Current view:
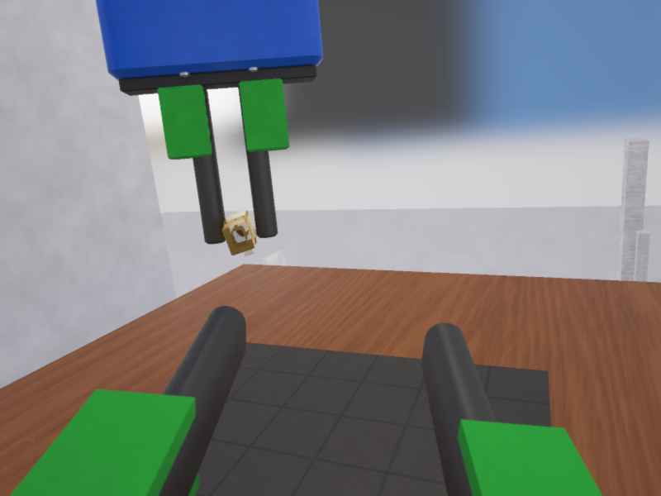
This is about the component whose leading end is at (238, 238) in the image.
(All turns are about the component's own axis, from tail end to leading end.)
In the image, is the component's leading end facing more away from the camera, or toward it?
toward
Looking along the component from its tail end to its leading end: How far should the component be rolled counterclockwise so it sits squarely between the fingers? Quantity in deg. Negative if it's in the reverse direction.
13
